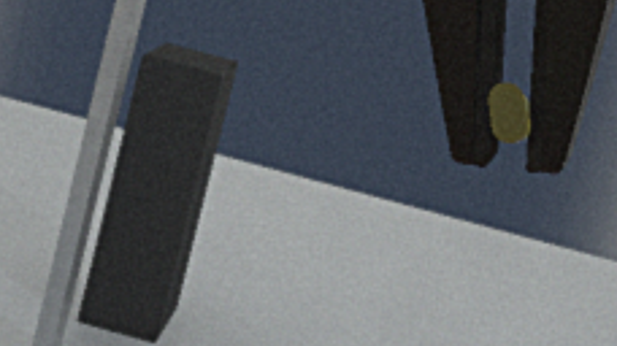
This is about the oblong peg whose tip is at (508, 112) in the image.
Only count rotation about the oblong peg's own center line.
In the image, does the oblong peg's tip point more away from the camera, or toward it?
toward

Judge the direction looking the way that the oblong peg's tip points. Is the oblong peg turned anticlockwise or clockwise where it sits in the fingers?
clockwise

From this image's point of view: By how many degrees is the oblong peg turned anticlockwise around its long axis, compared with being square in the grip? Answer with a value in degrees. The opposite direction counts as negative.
12

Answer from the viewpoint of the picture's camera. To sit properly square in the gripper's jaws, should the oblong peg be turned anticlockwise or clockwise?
clockwise
